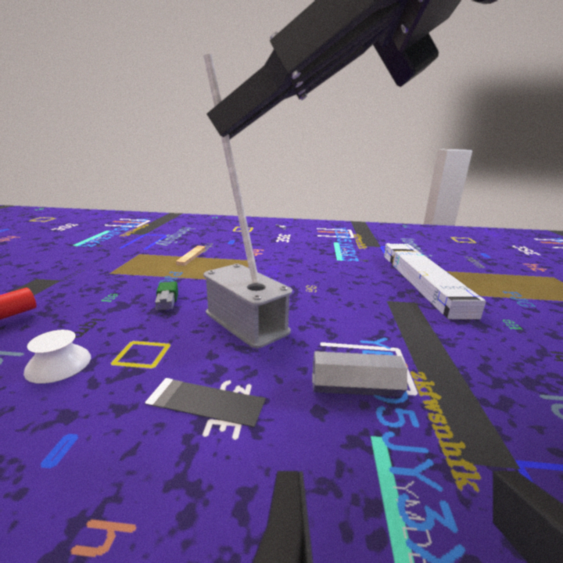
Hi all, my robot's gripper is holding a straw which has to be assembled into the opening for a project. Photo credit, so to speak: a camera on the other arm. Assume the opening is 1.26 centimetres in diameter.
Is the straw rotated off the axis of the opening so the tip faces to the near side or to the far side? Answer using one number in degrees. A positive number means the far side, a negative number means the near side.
-9
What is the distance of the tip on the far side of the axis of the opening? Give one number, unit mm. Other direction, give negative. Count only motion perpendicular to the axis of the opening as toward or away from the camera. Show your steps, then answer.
Tip at [255, 281], opening at [256, 287]
Gap along the axis ≈ 0.7 mm
Pushed straight in, it lands at [255, 282]
Its miss has a component of 4.4 px to the far side
Scale that way ≈ 0.61 px/mm
Offset = 4.4 / 0.61 = 7.2 mm
So: 7.2
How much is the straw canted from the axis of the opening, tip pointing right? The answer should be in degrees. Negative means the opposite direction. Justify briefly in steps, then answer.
Tip at [255, 281]
50 mm back along its center line: [239, 206]
If it were straight, that would be at [255, 206]
The difference has a component of 15.9 px left
At about 1.62 px/mm, that's 15.9 / 1.62 = 9.8 mm
Its back end leans asin(9.8 / 50) = 11° that way, so its tip points right
So: 11
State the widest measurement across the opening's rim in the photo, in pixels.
19 px
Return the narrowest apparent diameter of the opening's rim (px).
8 px
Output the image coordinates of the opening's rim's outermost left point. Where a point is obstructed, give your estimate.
[246, 287]
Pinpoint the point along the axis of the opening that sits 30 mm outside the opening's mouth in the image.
[256, 242]
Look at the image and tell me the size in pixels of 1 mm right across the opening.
1.5
